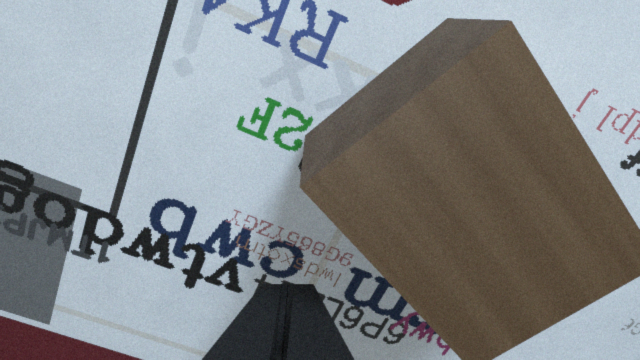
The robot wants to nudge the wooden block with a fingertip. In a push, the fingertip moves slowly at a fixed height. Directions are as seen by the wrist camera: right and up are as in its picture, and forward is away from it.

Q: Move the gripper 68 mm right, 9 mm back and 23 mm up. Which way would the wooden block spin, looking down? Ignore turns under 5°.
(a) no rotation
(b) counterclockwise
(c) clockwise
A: b
